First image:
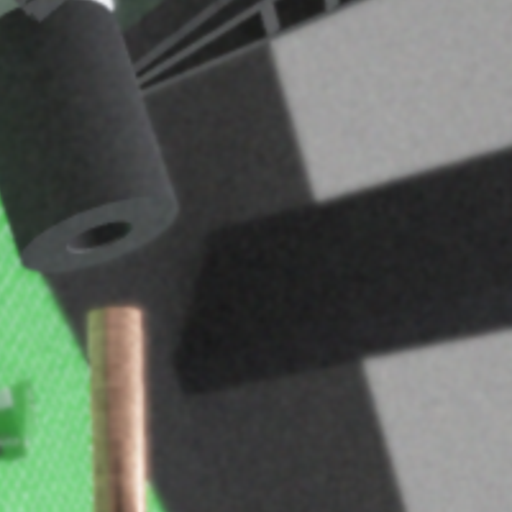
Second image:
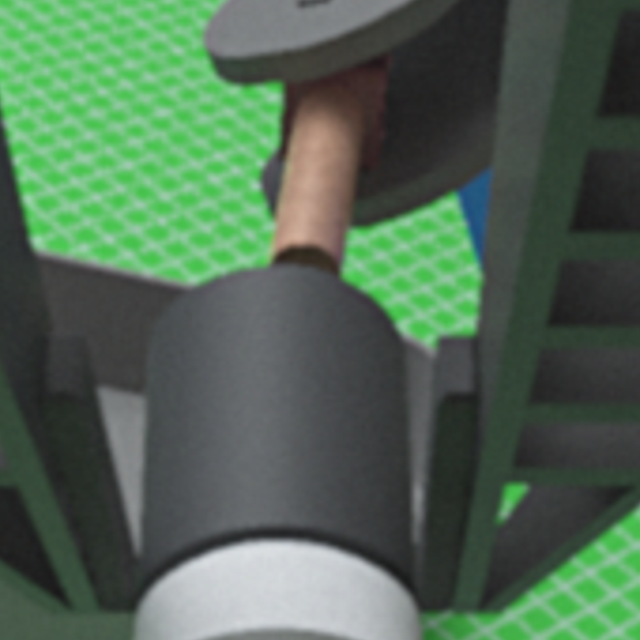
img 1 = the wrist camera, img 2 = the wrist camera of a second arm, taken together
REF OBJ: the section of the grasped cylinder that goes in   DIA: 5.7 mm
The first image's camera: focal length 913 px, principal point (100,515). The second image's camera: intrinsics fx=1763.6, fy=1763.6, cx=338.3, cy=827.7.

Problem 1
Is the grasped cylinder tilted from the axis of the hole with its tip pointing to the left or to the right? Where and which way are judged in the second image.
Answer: Left
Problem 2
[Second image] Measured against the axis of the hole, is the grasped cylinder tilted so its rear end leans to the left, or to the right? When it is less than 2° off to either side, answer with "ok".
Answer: Right
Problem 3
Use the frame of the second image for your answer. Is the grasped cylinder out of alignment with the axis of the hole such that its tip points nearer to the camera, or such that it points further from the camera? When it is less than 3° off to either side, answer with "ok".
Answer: Nearer
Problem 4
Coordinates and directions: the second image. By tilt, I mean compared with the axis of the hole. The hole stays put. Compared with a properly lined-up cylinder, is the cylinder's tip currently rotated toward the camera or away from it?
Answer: The tip is rotated 16° toward the camera.
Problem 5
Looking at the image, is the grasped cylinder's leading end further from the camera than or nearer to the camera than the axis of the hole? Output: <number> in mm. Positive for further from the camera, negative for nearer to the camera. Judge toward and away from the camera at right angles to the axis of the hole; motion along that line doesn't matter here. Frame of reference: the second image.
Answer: 0.5
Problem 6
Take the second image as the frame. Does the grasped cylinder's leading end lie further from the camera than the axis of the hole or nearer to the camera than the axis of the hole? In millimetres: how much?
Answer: Further, 0.5 mm
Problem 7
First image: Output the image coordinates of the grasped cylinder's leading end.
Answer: (114,313)
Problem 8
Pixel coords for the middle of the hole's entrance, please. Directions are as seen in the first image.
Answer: (99,237)
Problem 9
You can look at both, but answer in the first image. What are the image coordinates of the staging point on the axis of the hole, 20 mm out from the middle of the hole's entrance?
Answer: (155,409)
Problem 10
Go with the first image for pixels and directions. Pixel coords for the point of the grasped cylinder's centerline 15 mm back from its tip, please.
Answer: (117,452)
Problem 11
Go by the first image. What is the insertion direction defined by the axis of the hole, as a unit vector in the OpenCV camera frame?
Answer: [-0.31, -0.95, 0.04]
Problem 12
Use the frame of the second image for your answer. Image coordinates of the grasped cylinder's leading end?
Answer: (304,278)
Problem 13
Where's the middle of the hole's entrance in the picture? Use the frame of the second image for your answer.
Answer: (277,363)
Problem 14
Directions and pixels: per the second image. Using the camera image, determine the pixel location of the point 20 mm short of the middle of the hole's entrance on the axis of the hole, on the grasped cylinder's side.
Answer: (276,169)
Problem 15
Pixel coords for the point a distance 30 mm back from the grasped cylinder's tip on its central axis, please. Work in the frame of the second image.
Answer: (332,108)
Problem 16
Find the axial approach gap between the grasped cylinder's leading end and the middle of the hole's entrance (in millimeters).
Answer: 9.0 mm
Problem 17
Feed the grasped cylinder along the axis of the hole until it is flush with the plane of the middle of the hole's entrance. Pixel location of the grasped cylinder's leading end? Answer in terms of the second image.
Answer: (305,368)
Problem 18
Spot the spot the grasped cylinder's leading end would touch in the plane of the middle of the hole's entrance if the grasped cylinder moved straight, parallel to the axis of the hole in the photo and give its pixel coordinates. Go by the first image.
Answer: (89,235)
